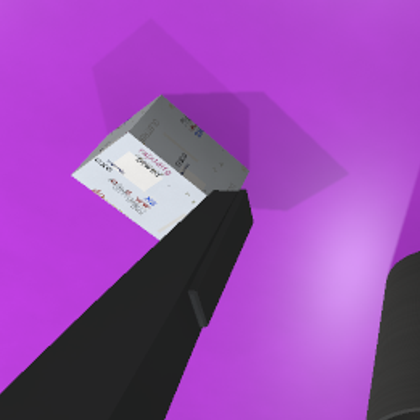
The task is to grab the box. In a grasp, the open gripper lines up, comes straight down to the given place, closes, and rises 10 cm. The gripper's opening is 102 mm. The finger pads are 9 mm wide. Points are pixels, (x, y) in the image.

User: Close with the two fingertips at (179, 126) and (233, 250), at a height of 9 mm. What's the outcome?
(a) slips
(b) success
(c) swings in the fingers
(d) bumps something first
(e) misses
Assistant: d
